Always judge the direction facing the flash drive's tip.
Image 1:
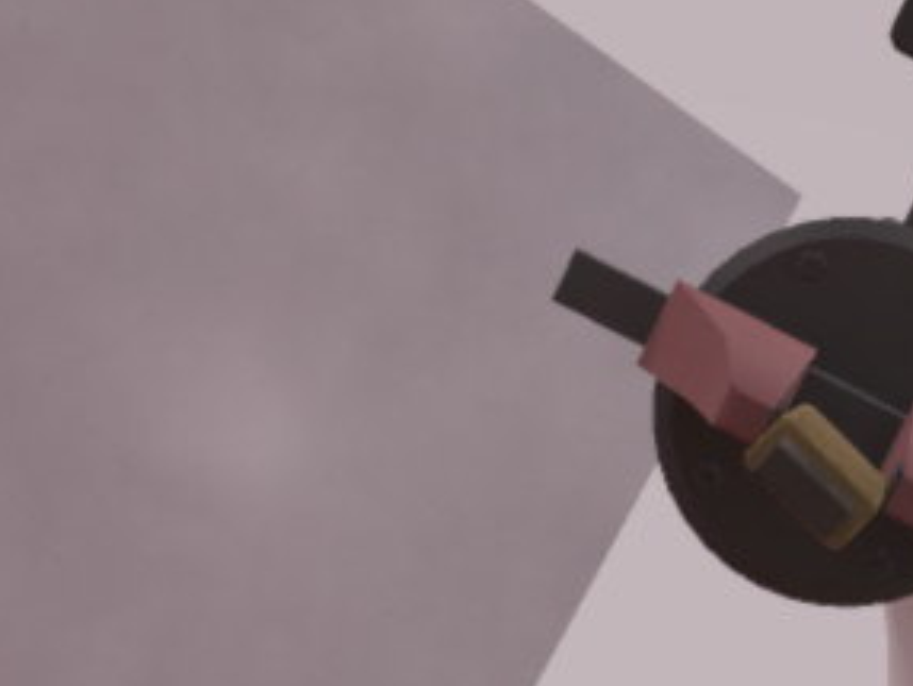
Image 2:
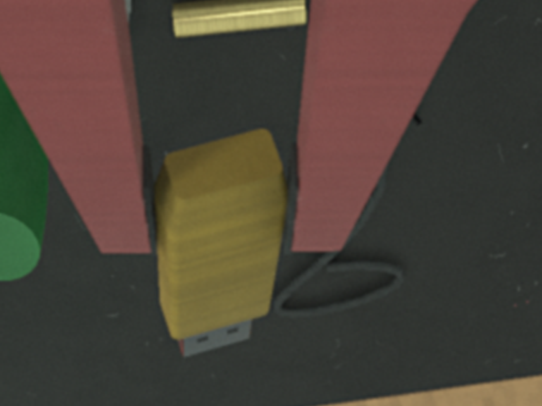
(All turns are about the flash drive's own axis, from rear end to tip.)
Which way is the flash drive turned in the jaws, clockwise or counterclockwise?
Clockwise

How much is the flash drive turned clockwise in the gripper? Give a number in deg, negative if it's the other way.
17
